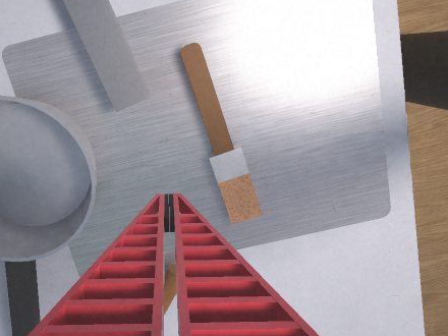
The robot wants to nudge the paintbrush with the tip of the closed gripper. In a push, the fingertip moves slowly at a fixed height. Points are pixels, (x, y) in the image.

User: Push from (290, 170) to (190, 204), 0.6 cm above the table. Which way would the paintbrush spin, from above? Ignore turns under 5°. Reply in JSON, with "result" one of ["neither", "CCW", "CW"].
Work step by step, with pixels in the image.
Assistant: In the image, it goes mostly left.
The center of mass is at (222, 146).
The push's line passes below the center of mass.
Pushing left, below the center of mass, turns it clockwise.
Answer: {"result": "CW"}
